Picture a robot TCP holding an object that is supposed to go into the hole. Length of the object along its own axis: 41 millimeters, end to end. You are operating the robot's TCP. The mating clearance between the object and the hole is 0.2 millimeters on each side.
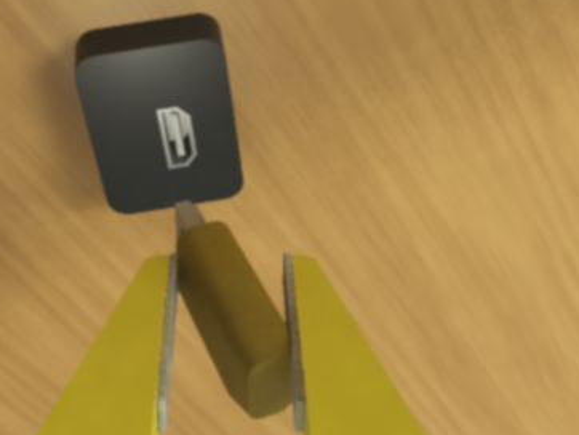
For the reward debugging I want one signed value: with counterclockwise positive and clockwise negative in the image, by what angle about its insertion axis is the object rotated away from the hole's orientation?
-7°
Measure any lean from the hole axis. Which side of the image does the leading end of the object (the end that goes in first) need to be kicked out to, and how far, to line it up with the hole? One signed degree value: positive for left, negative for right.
-15°
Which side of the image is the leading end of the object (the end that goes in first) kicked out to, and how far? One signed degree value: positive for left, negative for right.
15°
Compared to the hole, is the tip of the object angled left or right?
Left.
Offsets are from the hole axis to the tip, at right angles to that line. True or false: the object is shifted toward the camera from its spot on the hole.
True
